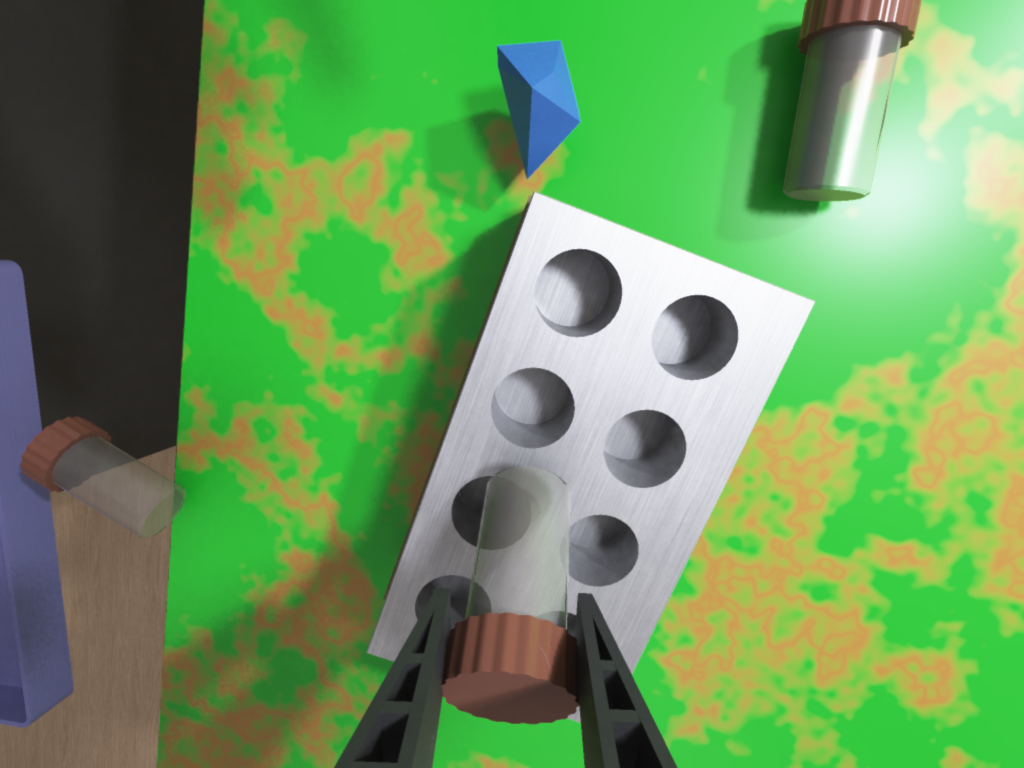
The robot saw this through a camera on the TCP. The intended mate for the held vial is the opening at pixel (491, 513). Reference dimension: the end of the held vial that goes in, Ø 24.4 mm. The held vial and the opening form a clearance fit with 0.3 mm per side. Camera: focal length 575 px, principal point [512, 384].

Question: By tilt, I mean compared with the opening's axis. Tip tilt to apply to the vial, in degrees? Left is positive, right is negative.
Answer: +4°

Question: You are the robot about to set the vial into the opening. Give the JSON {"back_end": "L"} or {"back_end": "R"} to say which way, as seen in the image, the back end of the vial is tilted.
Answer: {"back_end": "L"}

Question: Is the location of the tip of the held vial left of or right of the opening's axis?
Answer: right

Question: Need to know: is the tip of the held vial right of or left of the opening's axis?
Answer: right

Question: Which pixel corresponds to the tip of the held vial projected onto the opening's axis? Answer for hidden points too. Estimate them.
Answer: [489, 527]

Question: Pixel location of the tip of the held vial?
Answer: [528, 490]

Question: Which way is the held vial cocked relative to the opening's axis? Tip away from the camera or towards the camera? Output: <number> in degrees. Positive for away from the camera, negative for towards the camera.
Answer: -30

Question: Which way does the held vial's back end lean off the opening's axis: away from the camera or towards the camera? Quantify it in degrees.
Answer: 30 degrees away

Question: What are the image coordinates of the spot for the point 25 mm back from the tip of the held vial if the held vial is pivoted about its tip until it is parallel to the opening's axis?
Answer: [529, 531]

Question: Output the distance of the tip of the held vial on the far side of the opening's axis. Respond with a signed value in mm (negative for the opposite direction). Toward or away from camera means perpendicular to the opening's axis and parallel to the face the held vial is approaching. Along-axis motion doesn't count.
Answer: -12.3

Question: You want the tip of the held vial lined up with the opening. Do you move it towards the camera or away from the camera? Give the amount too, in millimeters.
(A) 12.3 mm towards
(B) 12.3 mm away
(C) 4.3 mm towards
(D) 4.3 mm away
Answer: B

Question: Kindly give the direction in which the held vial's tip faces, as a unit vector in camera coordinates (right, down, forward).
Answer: [0.10, -0.67, 0.73]

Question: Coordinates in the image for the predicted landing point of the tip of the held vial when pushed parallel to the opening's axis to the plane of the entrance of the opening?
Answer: [528, 478]
